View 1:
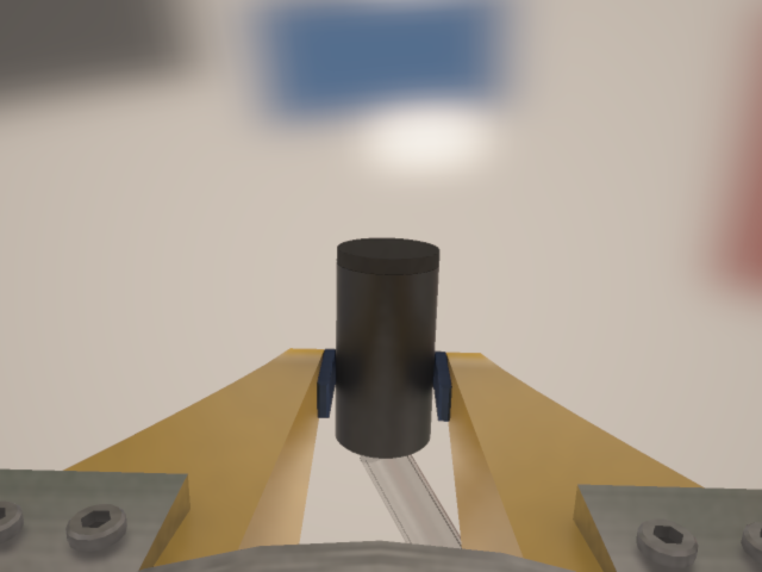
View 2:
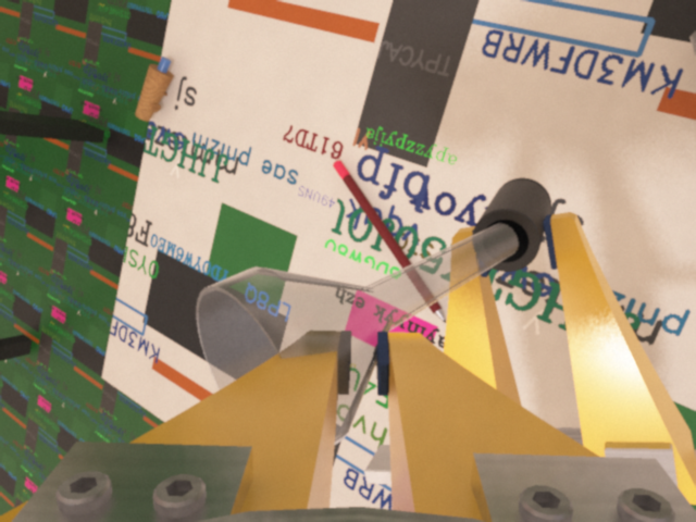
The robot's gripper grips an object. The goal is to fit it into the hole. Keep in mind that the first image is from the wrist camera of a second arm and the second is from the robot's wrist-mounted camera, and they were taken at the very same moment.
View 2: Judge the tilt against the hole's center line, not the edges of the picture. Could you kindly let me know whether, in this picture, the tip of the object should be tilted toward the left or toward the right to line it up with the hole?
The tip should be tilted toward the left.
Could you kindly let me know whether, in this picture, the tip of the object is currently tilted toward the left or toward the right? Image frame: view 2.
The tip is tilted toward the right.
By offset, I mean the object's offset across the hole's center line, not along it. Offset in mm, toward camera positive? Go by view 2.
2 mm
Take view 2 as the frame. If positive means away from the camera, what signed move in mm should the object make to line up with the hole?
+2 mm
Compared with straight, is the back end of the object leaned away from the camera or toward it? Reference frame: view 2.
Away from the camera
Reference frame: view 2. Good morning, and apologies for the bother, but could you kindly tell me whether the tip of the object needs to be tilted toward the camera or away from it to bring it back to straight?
Away
